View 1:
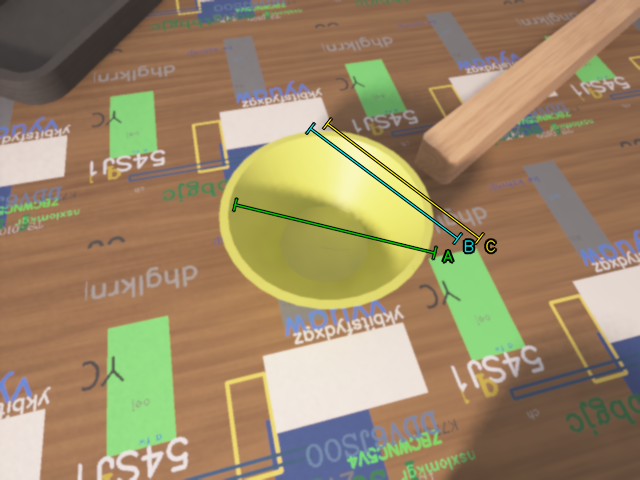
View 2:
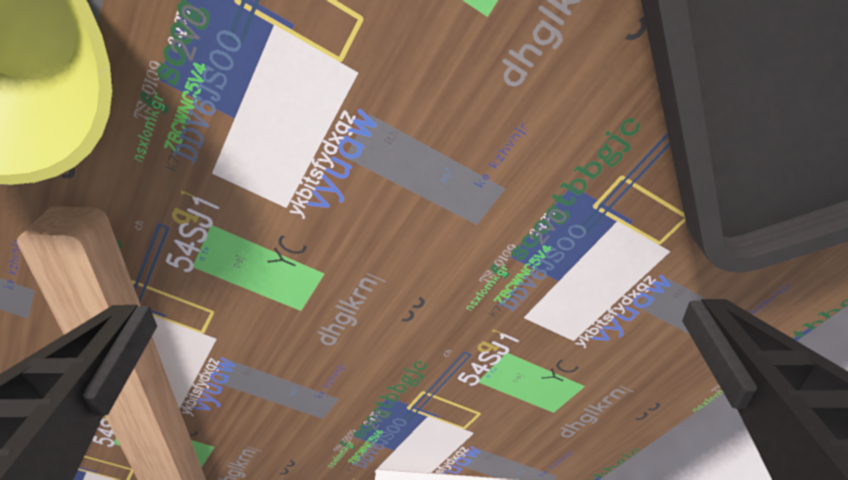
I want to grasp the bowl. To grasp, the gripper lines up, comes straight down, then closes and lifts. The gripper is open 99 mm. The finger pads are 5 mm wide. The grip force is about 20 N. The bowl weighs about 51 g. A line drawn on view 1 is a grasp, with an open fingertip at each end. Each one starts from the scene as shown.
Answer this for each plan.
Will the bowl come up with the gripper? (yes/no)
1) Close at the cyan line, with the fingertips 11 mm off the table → no
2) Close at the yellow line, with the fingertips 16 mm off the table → no
